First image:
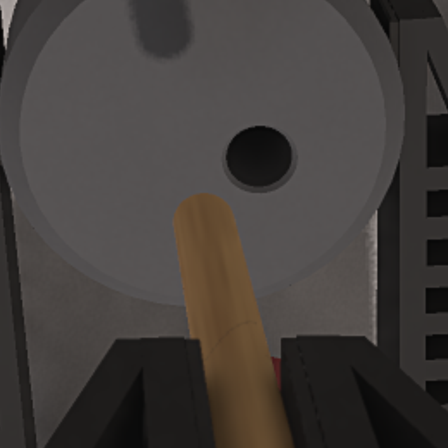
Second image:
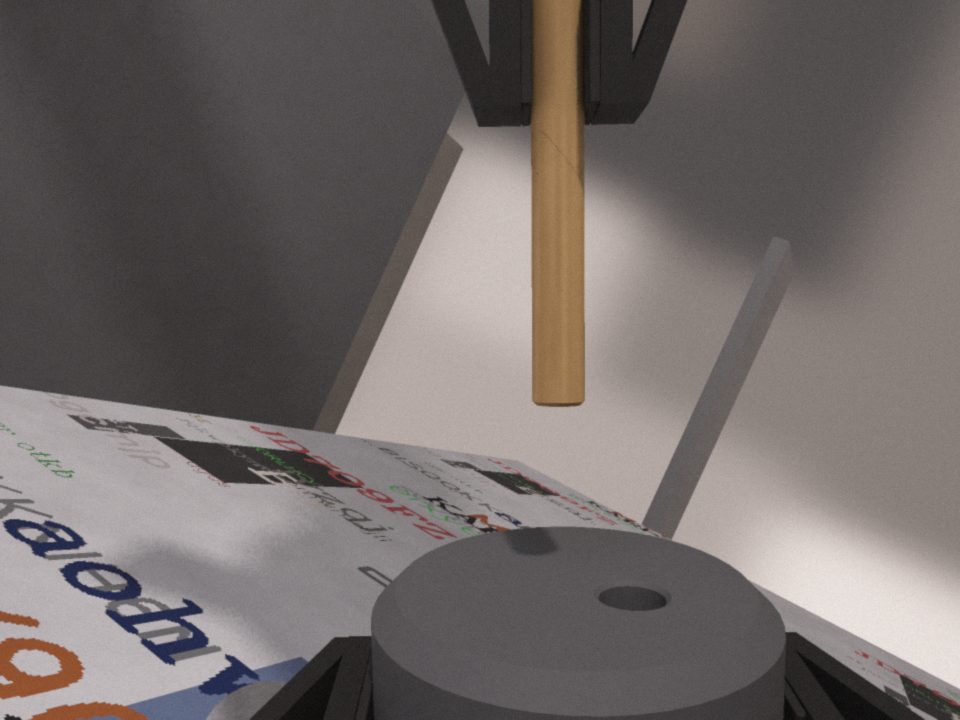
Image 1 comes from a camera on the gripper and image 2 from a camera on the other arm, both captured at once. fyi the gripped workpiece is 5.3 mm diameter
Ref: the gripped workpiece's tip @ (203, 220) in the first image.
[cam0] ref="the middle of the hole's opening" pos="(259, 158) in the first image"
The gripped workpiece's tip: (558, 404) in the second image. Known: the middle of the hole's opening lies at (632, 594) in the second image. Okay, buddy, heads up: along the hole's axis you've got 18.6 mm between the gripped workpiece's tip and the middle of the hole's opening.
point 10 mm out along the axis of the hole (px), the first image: (272, 205)
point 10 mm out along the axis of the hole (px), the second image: (633, 497)
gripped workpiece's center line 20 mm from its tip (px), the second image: (557, 206)
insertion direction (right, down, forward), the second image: [0.01, 0.99, 0.12]
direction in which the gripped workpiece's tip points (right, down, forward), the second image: [0.01, 1.00, 0.03]
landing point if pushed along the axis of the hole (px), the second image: (558, 581)
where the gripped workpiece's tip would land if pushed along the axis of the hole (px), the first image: (188, 130)
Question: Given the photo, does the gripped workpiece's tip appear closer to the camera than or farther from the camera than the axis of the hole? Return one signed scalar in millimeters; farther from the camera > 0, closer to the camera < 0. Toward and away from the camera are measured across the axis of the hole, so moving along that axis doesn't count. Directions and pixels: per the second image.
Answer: +2.5
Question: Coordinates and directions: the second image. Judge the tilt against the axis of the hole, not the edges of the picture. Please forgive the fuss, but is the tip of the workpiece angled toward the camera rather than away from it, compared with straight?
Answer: Yes
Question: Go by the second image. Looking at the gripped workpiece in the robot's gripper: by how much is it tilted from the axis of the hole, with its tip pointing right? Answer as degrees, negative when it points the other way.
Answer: 0
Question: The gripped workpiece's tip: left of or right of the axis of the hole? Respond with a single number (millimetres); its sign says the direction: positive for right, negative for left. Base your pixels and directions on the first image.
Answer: -6.4
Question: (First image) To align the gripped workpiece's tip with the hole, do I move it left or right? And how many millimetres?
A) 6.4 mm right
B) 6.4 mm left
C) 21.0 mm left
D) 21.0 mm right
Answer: A
